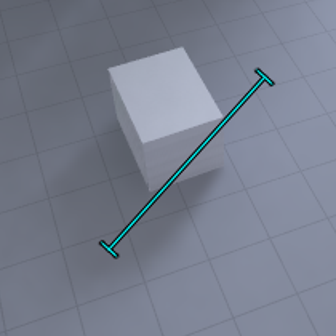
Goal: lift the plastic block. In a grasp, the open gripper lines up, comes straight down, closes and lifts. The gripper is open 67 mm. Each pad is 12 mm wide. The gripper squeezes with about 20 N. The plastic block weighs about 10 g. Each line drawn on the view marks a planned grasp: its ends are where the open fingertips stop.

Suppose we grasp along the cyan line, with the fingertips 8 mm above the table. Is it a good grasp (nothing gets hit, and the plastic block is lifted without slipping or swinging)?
No.
